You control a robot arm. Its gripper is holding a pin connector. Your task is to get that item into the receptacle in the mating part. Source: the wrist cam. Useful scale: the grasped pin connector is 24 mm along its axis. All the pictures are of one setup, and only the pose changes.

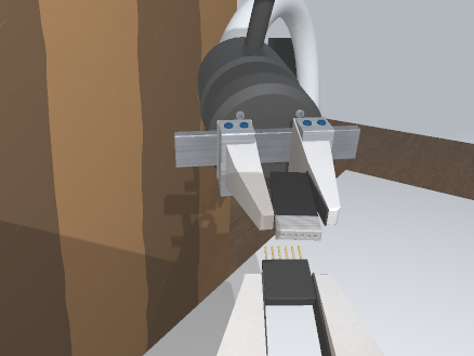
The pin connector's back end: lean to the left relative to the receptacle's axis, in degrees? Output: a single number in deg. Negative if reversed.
-1

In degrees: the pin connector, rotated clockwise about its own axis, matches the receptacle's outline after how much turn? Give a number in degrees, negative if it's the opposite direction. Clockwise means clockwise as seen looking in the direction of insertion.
1

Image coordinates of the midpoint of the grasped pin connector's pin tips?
(282, 246)

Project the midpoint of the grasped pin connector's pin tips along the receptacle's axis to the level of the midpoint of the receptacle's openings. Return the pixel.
(280, 236)

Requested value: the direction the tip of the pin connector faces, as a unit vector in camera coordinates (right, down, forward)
[-0.03, -0.42, 0.91]

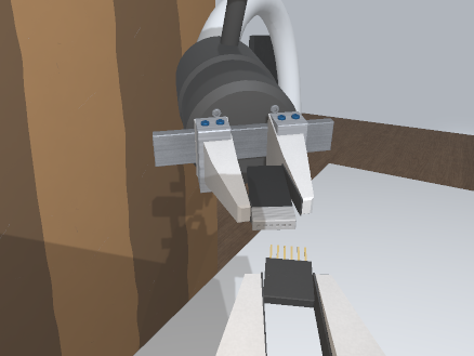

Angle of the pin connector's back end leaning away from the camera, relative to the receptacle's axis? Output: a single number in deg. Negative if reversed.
-2

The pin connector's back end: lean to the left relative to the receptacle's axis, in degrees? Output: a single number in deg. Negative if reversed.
9

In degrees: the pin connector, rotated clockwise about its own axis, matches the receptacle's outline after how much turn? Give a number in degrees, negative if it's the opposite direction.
0

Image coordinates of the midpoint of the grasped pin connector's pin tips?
(288, 246)

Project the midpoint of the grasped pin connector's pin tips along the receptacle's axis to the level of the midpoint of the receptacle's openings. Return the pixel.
(283, 224)

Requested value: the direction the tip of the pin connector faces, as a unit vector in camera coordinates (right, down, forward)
[0.10, -0.42, 0.90]

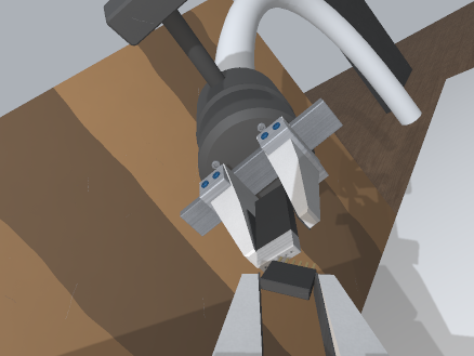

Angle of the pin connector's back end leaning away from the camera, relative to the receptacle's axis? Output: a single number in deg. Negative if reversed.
-27

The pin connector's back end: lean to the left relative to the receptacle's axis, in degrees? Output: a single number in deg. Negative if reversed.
15

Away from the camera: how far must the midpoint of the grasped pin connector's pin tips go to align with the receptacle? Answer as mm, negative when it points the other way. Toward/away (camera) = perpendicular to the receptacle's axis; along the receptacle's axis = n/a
1.4

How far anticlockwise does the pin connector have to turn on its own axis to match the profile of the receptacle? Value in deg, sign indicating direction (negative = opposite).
40

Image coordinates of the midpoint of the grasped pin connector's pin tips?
(297, 261)

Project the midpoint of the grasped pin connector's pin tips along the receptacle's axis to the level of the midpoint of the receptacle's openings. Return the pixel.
(296, 255)

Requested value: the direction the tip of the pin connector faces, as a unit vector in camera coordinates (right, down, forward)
[0.31, -0.01, 0.95]

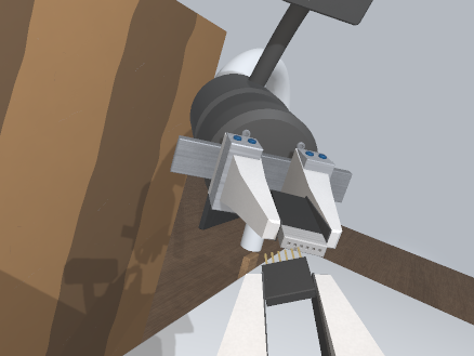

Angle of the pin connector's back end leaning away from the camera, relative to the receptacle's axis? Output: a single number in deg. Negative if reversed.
1

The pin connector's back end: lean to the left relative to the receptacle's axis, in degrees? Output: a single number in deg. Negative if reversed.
2

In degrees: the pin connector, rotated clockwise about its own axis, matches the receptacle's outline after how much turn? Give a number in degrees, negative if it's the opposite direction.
28

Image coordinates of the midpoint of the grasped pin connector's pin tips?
(281, 251)

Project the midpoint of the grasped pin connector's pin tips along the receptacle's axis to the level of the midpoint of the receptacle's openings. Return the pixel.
(281, 248)

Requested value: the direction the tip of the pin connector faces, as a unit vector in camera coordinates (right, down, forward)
[-0.03, -0.28, 0.96]

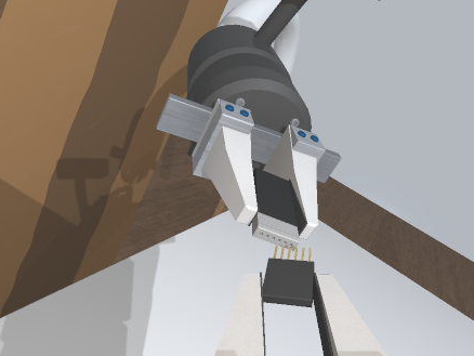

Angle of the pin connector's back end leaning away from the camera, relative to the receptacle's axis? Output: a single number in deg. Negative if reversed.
-2

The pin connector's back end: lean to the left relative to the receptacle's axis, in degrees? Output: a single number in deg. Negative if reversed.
12

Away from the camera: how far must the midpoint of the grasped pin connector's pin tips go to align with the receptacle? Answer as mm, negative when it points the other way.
-2.8

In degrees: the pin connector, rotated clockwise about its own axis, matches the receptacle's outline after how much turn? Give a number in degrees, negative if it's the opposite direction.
31

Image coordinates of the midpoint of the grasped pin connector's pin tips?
(293, 247)

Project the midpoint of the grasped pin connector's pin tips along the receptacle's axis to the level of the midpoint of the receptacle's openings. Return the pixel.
(292, 243)

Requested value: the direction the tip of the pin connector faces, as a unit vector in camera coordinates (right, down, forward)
[0.20, -0.40, 0.89]

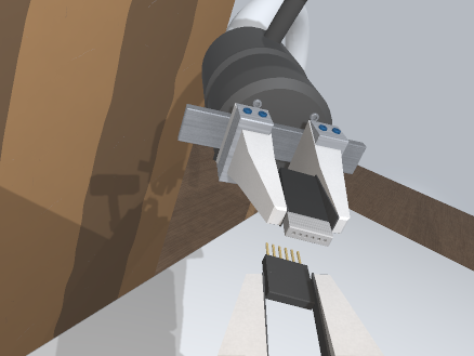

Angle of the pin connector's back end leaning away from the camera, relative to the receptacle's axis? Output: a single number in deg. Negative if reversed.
-2

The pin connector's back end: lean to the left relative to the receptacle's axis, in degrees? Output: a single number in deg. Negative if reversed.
-2

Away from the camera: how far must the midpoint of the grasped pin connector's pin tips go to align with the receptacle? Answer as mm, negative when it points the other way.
-1.8

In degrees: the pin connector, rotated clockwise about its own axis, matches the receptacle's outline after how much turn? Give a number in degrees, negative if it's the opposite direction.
-3

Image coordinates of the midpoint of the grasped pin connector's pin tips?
(282, 247)

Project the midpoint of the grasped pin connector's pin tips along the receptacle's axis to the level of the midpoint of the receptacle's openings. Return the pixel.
(281, 244)

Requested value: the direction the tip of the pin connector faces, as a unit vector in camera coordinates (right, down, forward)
[-0.02, -0.39, 0.92]

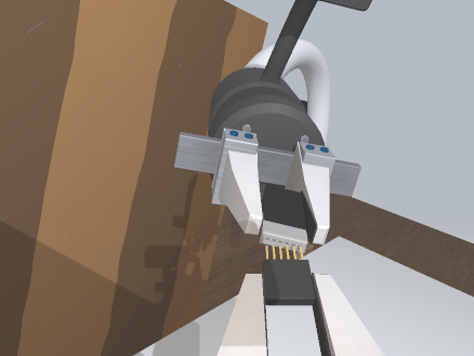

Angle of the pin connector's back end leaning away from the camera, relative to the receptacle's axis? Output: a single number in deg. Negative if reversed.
9

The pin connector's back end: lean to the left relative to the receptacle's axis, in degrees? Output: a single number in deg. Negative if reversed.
-4

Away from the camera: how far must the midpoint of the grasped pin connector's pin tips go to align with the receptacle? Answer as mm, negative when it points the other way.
-0.1

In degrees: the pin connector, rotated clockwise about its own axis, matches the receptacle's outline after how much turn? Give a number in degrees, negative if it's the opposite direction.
11

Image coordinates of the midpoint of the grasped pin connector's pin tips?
(283, 246)

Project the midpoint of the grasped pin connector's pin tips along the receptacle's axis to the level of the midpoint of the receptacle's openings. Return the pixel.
(283, 243)

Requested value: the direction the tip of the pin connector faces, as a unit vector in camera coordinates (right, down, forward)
[0.00, -0.42, 0.91]

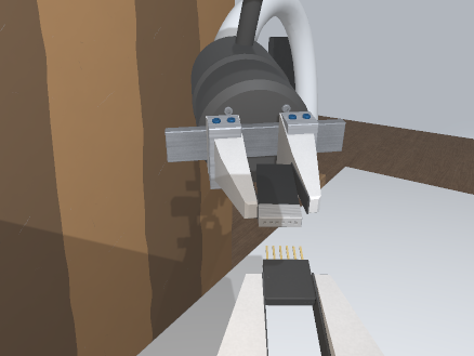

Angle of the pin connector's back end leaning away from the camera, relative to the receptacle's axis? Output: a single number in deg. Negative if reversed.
0

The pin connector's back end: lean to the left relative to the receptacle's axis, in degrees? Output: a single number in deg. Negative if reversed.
0

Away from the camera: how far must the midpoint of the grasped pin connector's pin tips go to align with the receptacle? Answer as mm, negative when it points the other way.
0.0

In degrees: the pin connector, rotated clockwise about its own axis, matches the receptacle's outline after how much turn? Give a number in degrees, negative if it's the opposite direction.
0

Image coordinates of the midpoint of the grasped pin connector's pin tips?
(283, 246)

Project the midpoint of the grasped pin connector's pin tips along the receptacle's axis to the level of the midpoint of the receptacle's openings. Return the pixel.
(280, 222)

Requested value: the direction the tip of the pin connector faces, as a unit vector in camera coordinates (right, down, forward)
[0.00, -0.42, 0.91]
